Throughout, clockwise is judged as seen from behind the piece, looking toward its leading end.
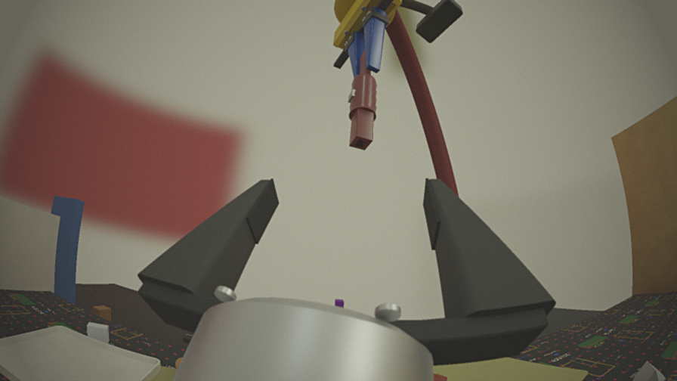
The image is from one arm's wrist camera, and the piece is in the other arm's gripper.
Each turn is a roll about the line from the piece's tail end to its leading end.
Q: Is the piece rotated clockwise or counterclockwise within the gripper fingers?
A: clockwise

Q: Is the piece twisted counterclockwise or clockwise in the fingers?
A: clockwise
